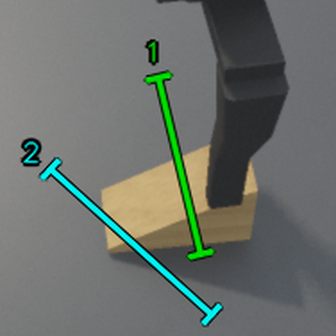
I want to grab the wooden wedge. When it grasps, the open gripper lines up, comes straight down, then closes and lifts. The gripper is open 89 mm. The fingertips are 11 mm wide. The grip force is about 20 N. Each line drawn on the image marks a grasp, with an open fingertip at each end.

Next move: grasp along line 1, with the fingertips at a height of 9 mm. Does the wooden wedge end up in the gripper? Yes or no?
Yes
